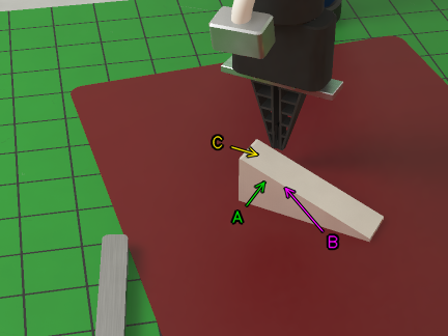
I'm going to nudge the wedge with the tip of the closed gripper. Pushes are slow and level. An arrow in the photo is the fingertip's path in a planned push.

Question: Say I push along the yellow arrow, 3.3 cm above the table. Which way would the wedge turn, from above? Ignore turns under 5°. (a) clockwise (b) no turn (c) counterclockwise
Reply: b
